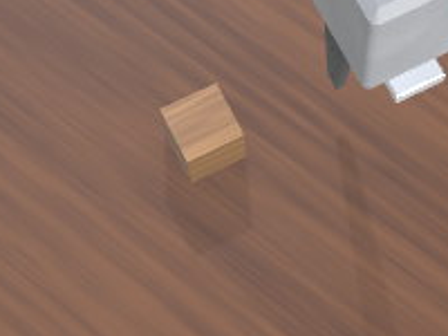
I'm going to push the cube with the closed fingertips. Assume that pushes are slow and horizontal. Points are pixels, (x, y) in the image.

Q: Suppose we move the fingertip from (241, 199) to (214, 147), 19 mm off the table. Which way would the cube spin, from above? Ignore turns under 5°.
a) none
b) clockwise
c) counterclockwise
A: a
